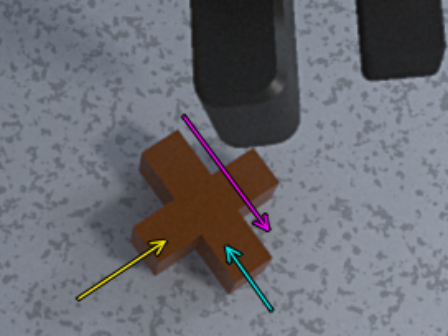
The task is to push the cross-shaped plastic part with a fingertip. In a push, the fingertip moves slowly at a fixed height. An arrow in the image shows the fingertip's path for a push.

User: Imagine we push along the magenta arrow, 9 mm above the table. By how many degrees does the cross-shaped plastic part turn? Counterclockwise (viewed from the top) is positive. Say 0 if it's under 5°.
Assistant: -40
